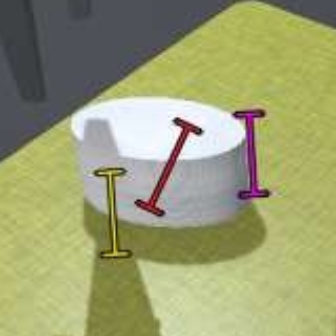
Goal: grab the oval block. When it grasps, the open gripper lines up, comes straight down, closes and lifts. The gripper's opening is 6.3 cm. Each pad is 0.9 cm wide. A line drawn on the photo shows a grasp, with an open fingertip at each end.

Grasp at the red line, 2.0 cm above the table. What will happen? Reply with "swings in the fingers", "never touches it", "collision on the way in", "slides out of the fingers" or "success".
success
